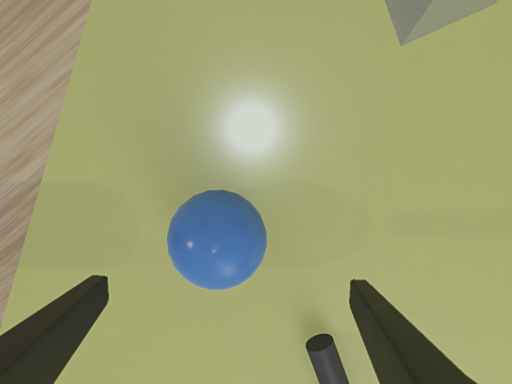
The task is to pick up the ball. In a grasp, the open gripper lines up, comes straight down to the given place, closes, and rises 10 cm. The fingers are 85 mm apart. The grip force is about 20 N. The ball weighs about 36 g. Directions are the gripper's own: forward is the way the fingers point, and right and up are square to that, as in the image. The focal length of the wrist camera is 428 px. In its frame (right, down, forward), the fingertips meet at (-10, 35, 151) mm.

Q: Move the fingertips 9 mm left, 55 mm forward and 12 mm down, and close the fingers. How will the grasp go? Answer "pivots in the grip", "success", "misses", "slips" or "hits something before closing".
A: success

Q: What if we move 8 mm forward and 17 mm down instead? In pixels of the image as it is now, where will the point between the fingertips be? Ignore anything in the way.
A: (230, 323)

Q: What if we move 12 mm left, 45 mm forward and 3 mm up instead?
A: (209, 241)
